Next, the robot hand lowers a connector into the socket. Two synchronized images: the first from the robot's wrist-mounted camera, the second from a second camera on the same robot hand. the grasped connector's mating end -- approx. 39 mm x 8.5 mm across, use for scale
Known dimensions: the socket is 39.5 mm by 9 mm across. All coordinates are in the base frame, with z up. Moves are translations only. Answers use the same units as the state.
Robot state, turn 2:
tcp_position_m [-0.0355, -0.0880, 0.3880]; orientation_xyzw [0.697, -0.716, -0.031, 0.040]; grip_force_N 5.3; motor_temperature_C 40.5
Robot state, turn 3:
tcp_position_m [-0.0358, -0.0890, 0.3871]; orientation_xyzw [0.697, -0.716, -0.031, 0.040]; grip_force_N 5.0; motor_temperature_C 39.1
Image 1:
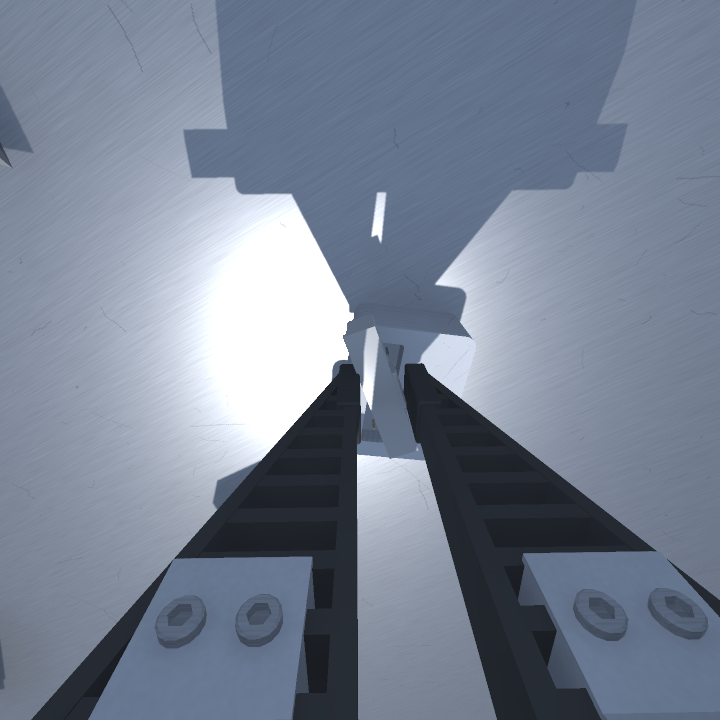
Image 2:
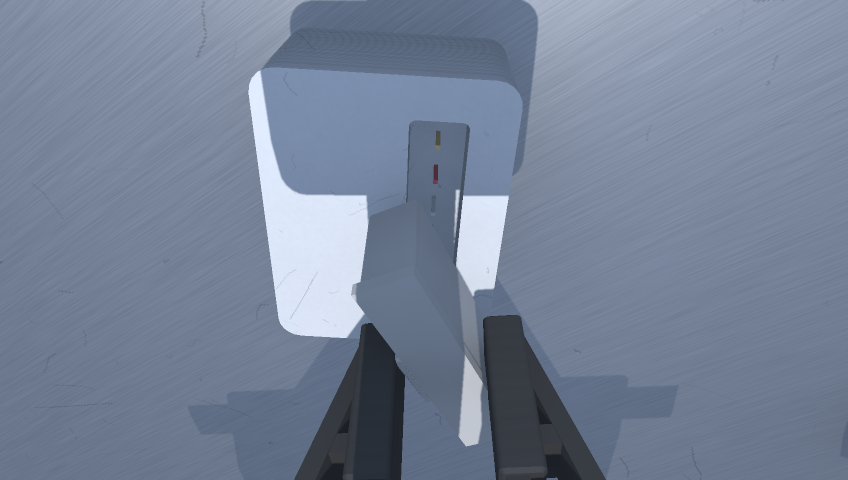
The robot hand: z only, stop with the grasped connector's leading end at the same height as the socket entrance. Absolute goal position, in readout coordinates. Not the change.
[-0.0358, -0.0890, 0.3850]
